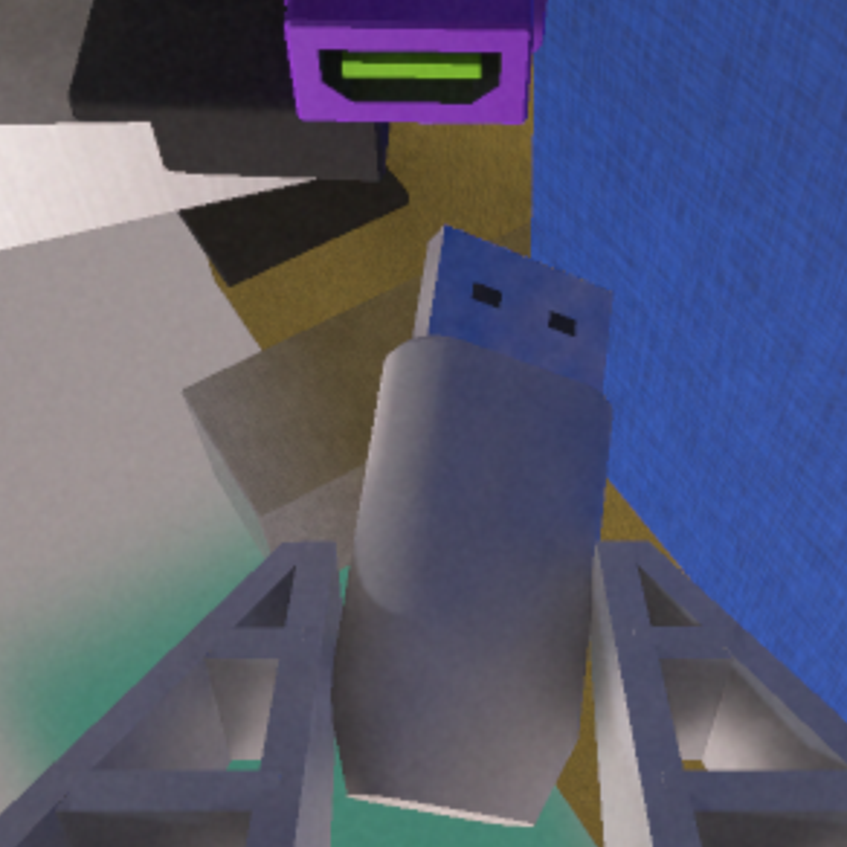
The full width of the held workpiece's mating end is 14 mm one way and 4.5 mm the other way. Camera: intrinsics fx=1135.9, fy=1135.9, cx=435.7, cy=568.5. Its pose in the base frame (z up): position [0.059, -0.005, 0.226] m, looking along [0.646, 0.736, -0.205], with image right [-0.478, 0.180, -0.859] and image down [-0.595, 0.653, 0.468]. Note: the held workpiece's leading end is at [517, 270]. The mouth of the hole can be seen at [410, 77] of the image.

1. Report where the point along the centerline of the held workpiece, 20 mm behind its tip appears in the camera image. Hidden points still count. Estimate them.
[481, 526]

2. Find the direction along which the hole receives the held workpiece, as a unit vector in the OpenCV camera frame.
[0.03, -0.90, 0.43]

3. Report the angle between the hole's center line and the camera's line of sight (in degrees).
41

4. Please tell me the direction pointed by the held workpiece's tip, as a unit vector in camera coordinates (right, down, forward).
[0.14, -0.95, 0.27]

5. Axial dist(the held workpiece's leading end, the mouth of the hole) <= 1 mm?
No

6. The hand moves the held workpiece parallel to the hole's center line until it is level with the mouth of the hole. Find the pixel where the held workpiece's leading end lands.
[518, 74]

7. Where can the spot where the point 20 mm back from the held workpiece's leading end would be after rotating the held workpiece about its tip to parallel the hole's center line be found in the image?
[515, 510]

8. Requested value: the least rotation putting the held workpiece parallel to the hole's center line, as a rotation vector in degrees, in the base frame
[3, -8, 8]

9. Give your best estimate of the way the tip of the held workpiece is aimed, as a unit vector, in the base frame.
[0.67, -0.40, -0.62]

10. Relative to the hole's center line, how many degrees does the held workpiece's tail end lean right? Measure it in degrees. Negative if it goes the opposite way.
-6

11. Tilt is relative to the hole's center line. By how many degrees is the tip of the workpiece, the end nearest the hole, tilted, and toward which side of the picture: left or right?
6° to the right

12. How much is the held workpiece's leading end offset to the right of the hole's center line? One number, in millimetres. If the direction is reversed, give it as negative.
+8.7

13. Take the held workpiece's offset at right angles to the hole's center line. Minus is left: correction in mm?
-8.7 mm

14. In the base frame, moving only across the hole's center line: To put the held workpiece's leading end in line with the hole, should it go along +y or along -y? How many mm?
1.1 mm -y

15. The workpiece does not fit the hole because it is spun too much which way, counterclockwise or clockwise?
clockwise

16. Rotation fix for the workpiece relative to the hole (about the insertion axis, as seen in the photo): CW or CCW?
CCW

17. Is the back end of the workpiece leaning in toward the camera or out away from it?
away

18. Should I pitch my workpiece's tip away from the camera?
Yes.

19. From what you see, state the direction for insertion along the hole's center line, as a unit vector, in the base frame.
[0.80, -0.27, -0.54]

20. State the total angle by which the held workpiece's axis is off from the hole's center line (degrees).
11
